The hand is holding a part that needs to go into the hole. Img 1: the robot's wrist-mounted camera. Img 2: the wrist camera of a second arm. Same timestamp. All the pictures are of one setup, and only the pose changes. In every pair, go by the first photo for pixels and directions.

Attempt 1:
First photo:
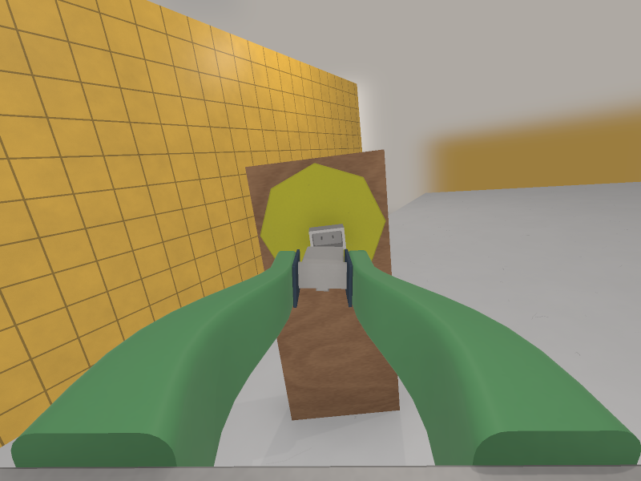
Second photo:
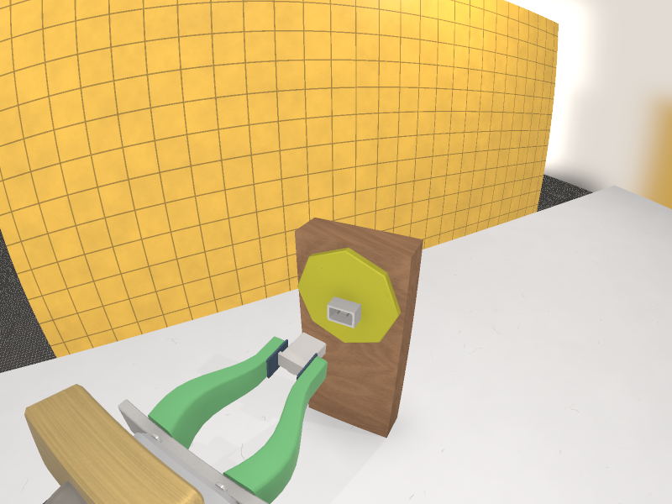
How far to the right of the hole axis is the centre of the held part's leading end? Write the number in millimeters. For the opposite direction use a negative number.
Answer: -1.6
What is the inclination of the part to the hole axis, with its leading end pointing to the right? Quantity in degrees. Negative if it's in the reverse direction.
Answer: 3.4
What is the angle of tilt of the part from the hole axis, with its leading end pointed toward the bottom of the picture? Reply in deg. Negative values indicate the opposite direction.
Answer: -0.6
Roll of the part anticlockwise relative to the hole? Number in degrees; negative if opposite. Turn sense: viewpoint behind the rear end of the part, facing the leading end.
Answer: -6.3
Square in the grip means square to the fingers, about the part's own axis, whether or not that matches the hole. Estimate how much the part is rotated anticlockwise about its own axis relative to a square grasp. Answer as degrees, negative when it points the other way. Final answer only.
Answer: 0.0
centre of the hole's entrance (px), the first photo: (327, 240)
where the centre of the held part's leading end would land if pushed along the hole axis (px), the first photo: (324, 239)
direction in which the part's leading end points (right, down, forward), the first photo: [0.06, -0.27, 0.96]
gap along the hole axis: 28.1 mm

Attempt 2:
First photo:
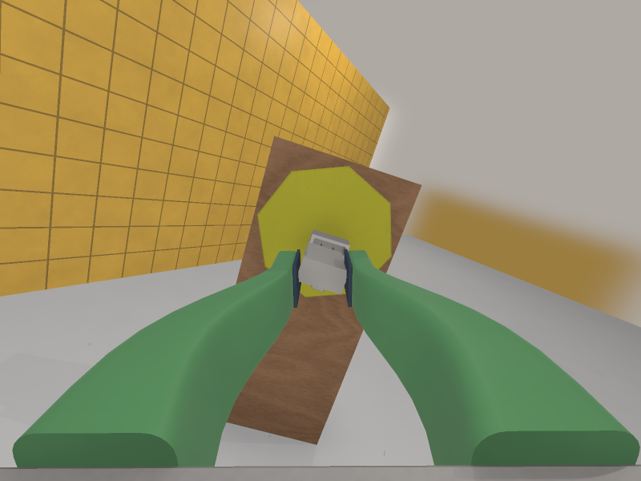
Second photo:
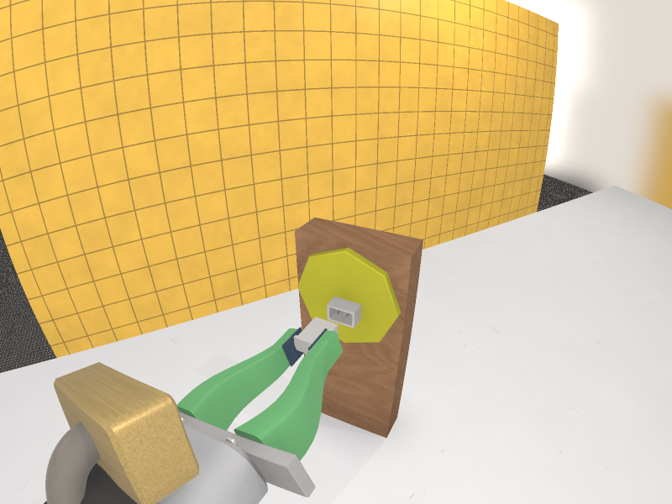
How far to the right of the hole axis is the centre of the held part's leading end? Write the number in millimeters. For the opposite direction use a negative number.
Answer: -2.3
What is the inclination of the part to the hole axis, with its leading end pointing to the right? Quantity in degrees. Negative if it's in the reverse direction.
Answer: 0.0
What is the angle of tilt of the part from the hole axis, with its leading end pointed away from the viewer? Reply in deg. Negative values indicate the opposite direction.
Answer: 0.0
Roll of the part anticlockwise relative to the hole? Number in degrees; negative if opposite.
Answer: -0.7
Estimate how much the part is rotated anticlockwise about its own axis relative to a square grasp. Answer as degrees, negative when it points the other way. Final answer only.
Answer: -18.9
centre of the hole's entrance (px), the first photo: (327, 251)
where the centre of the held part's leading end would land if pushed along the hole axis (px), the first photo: (322, 248)
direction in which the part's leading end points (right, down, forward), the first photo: [0.00, -0.26, 0.97]
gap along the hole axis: 12.2 mm

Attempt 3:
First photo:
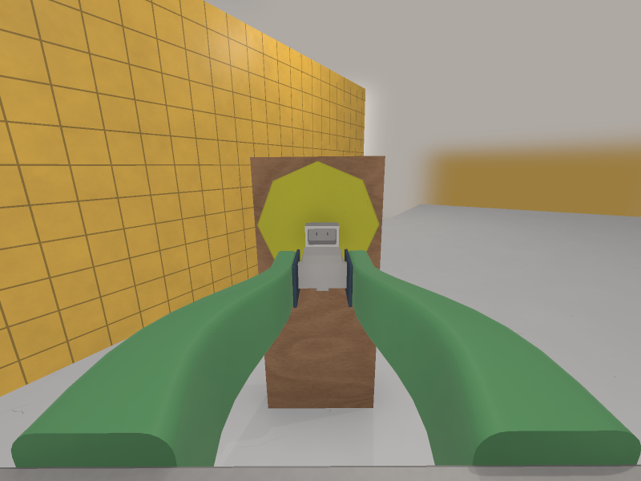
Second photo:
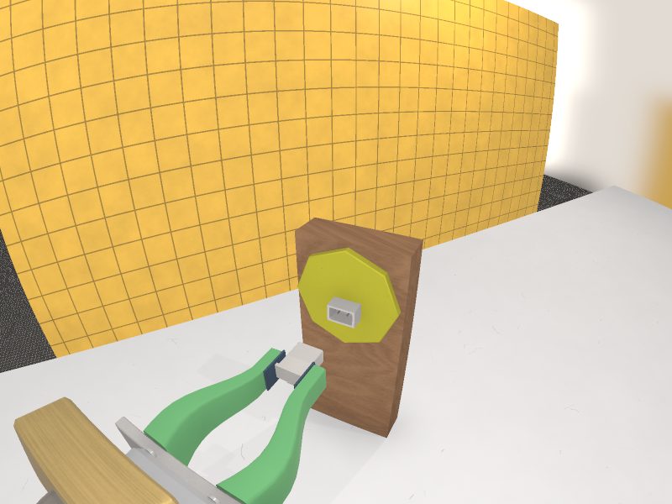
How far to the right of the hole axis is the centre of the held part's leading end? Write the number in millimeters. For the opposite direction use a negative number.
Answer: 0.0
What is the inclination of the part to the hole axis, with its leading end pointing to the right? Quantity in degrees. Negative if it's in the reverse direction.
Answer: 0.0
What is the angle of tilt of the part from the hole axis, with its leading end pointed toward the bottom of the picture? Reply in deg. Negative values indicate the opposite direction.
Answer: 0.0
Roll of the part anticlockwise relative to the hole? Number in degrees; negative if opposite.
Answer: 0.0
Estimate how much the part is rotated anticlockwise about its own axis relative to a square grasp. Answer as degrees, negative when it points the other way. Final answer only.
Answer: 0.0
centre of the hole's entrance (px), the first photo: (322, 236)
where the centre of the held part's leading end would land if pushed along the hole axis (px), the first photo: (322, 236)
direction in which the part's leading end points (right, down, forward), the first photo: [0.00, -0.26, 0.97]
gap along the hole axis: 33.9 mm
